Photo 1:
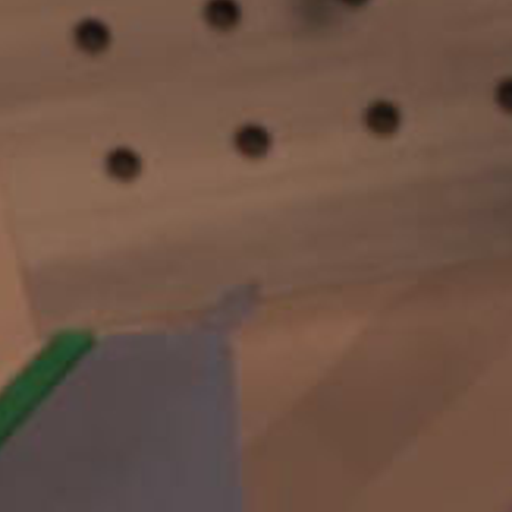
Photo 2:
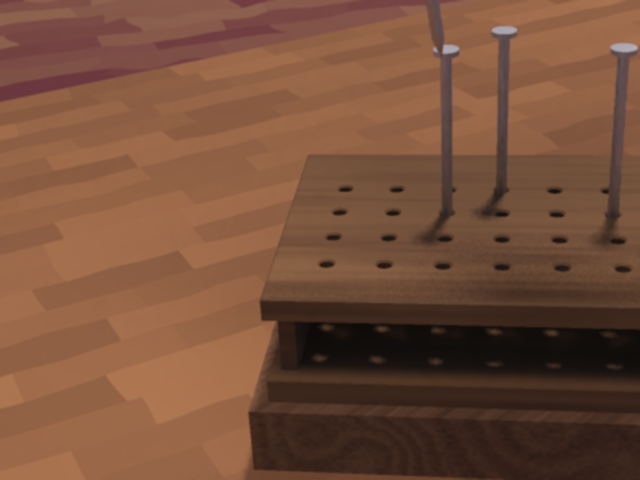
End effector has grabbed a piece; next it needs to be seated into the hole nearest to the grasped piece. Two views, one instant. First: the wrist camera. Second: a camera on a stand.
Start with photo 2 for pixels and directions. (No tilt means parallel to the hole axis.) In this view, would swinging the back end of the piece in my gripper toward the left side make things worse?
Yes
